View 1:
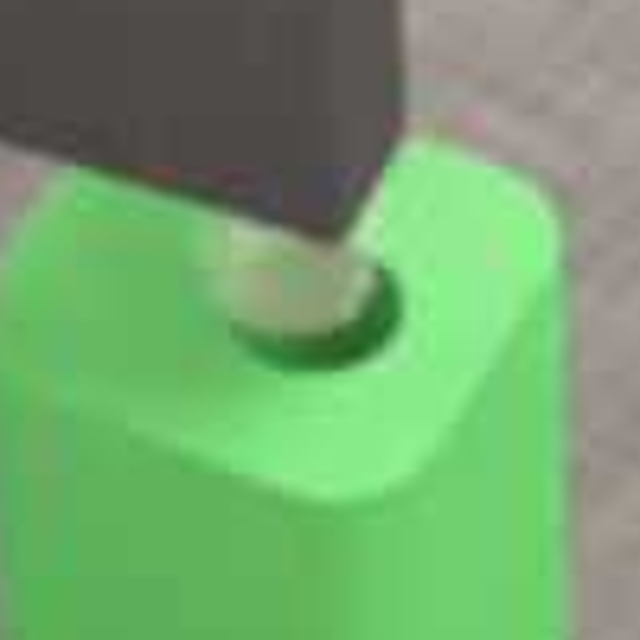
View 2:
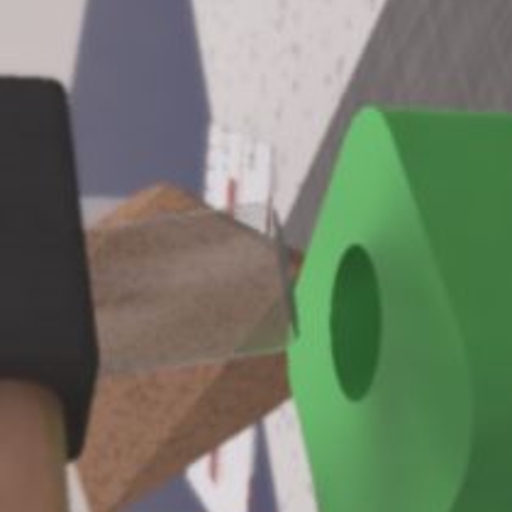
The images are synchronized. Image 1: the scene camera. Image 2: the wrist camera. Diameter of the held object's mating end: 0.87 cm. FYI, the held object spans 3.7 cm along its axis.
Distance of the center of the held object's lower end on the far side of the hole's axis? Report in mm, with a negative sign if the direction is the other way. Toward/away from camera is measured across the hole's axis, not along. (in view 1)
-3
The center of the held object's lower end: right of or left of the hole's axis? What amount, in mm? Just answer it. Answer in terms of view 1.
Left, 2 mm
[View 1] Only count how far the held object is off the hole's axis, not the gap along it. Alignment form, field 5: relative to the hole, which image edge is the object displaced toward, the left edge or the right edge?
Left edge
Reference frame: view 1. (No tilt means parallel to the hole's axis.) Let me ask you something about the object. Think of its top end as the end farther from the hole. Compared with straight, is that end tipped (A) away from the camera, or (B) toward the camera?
A
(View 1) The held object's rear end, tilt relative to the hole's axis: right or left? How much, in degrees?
Right, 7°
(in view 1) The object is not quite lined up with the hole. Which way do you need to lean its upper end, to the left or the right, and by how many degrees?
To the left, 7°
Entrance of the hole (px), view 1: (315, 306)
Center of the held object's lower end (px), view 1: (283, 289)
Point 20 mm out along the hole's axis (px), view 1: (301, 28)
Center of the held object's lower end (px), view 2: (285, 273)
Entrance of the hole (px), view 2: (354, 322)
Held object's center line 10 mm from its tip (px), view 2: (116, 299)
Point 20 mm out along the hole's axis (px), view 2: (23, 311)
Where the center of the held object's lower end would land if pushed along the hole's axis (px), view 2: (369, 276)
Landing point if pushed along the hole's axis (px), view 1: (287, 357)
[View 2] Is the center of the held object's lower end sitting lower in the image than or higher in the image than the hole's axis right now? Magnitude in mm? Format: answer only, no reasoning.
Higher, 3 mm
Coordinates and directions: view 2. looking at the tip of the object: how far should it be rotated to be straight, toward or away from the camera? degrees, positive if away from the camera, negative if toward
+11°
